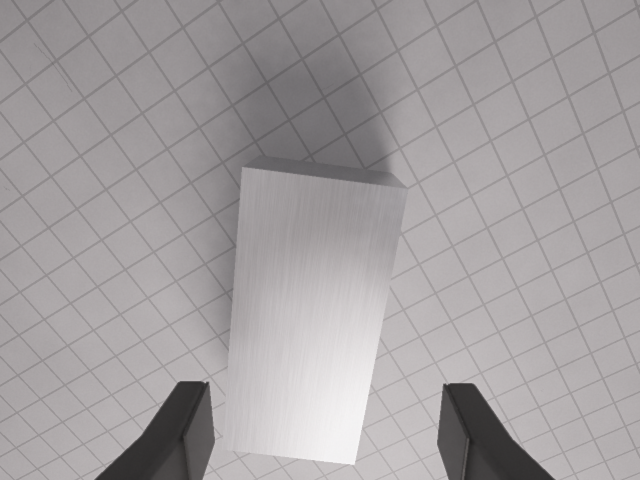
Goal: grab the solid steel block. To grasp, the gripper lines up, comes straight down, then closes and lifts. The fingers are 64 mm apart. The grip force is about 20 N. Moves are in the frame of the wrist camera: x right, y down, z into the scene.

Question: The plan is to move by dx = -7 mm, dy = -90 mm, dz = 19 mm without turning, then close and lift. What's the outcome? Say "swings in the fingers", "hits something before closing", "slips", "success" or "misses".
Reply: misses

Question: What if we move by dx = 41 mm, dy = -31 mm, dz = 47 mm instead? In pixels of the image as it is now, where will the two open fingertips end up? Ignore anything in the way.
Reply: (346, 285) and (508, 286)

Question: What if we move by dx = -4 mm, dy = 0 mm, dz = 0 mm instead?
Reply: (198, 412) and (425, 414)

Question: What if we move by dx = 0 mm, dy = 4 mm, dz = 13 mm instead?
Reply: (223, 407) and (427, 409)

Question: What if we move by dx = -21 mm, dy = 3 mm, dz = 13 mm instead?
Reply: (158, 404) and (361, 406)
